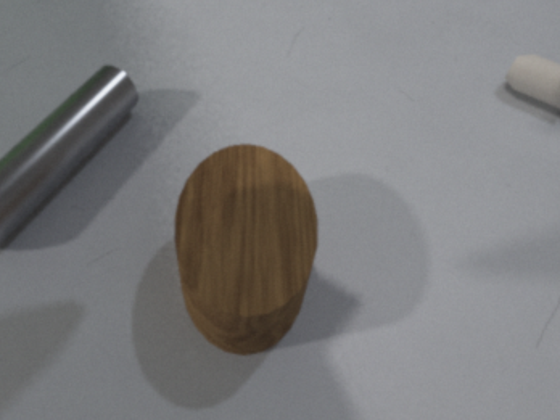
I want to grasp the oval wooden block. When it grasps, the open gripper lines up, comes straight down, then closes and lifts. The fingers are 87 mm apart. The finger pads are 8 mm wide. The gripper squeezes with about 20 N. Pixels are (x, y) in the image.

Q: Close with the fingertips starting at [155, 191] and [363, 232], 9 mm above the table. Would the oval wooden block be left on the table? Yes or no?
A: No
